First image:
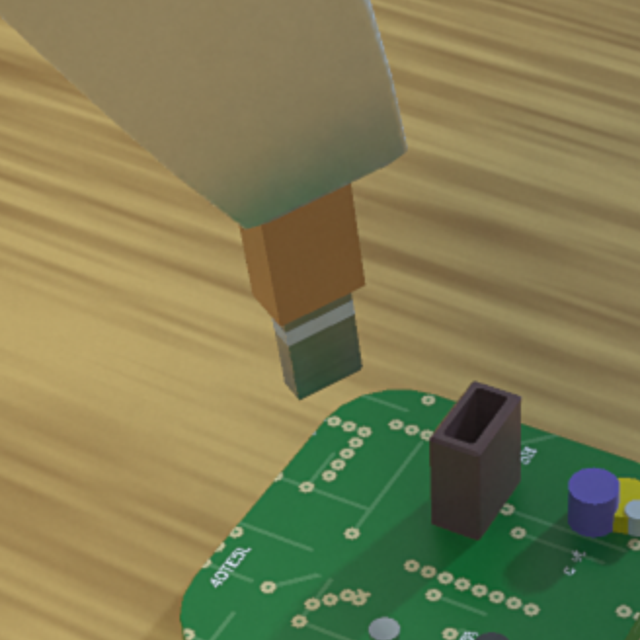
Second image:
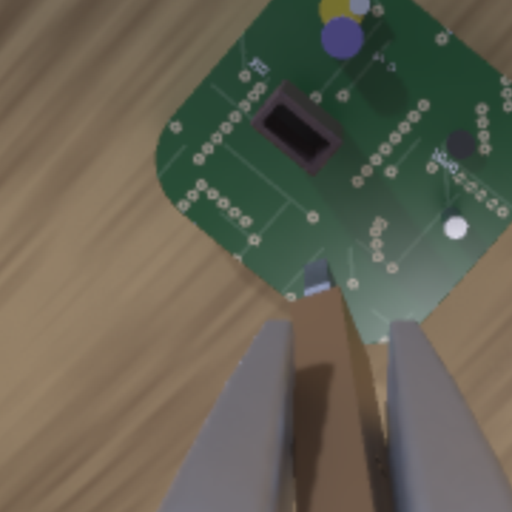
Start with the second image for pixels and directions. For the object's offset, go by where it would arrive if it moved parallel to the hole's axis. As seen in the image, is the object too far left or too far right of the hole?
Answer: Too far right
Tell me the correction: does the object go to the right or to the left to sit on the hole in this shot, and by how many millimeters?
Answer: To the left, 4 millimeters
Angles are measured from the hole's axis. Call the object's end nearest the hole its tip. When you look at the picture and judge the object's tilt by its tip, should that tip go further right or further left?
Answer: The tip should go further right.
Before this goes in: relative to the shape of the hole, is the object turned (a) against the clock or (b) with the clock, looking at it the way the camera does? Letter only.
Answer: b
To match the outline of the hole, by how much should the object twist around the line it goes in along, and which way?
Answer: Anticlockwise, 30°.
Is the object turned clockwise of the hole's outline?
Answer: Yes.
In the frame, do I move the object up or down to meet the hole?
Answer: up
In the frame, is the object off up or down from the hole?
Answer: down
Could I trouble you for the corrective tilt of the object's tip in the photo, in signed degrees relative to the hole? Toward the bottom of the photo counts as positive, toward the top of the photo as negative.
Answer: +4°
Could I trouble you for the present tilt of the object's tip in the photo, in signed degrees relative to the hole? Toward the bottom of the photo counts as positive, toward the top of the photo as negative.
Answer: -4°
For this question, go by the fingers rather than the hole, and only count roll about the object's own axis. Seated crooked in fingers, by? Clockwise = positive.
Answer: -20°
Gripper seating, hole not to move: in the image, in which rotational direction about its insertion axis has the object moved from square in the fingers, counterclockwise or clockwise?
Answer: Counterclockwise
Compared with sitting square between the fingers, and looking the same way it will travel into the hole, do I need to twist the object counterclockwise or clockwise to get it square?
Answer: clockwise
